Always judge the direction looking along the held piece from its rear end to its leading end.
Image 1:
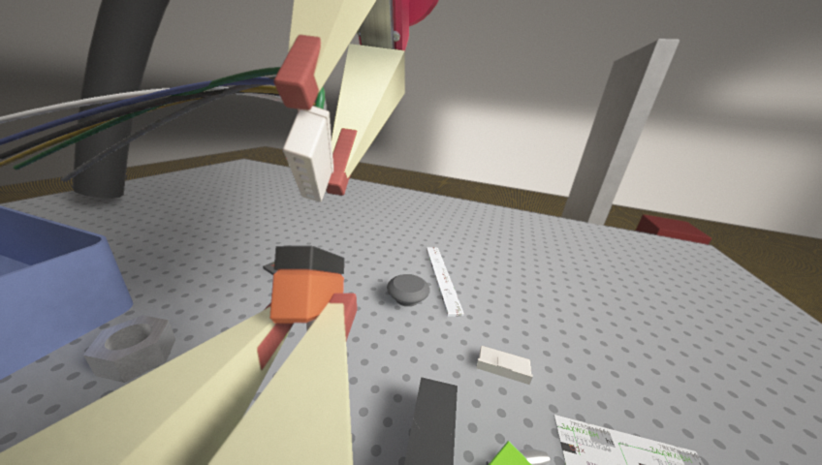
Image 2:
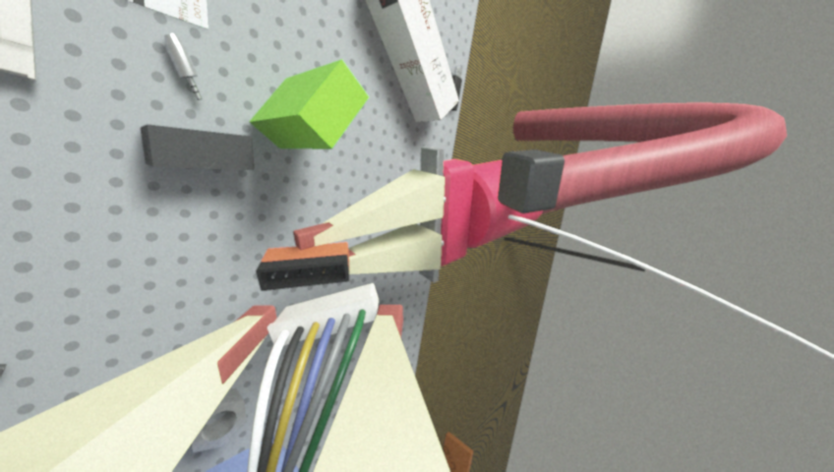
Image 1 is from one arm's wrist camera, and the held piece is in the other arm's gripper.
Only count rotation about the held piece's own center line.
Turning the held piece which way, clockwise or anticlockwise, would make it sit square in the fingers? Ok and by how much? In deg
clockwise, 13 deg
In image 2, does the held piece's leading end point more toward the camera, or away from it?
away
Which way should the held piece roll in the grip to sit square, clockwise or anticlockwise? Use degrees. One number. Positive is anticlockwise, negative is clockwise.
-13
